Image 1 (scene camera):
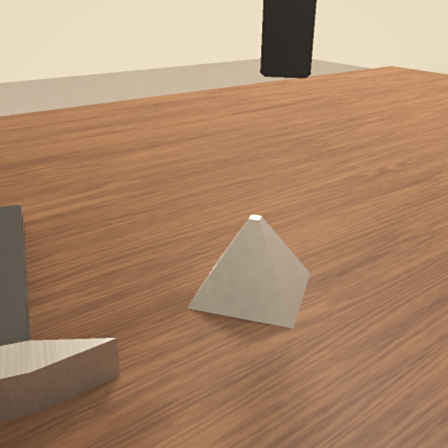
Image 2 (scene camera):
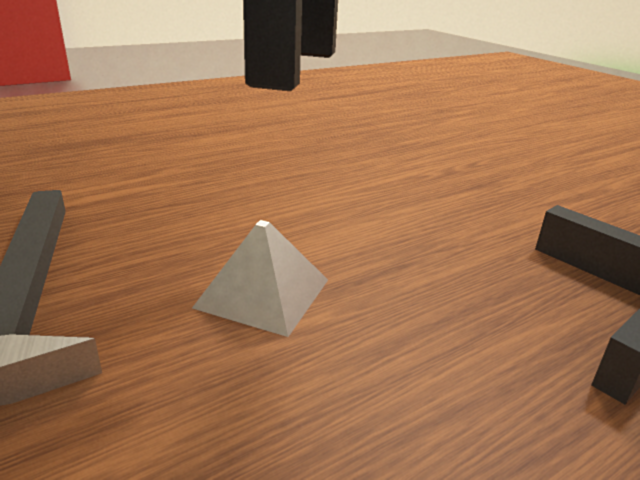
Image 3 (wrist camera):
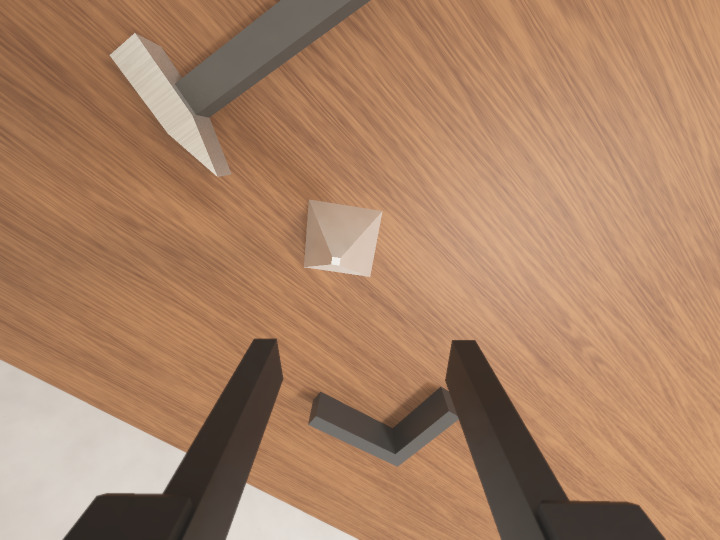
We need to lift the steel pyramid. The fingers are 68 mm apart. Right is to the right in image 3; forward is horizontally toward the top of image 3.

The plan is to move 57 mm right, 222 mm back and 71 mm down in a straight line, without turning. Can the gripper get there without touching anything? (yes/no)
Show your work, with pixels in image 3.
Path of the gripper's tip: [363, 356] to [420, 480]
Height above the table: 120 mm to 49 mm
Nothing is in the way.
Answer: yes
